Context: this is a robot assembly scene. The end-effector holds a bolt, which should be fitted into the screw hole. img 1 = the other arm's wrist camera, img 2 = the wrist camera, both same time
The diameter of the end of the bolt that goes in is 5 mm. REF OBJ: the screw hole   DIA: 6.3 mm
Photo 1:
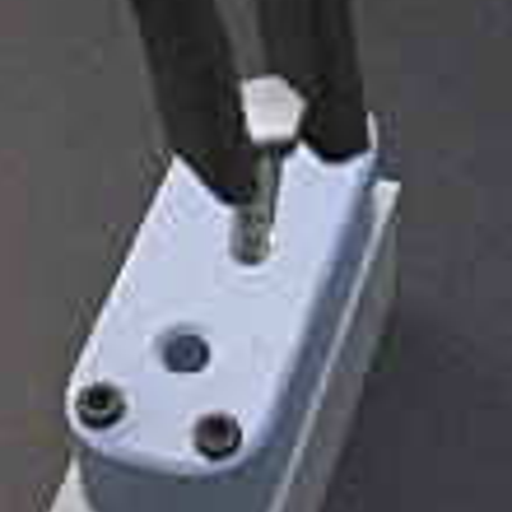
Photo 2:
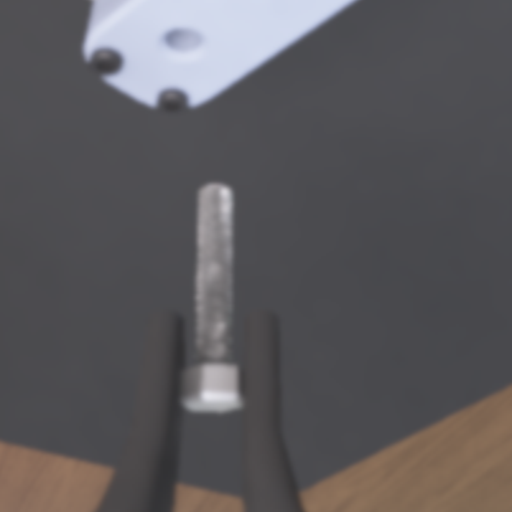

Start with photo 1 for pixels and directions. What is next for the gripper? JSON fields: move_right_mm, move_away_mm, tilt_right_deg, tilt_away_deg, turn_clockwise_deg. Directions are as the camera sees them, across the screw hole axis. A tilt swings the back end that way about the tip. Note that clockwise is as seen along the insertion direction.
{"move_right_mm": -8.1, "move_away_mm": 3.8, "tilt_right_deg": -5, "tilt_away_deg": 10, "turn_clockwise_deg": 0}
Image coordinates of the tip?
(248, 248)
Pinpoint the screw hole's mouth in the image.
(186, 349)
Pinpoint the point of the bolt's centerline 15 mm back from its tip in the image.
(257, 179)
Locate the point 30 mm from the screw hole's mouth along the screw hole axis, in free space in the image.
(173, 193)
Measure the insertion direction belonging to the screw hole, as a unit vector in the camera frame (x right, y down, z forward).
[0.00, 0.65, 0.76]
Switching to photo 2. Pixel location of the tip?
(215, 191)
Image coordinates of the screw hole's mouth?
(183, 45)
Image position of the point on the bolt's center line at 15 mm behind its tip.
(214, 294)
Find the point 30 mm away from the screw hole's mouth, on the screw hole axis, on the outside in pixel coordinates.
(171, 201)
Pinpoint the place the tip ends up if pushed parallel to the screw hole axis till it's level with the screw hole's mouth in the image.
(219, 71)
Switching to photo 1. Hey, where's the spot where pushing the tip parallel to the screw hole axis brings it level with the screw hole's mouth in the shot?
(252, 370)
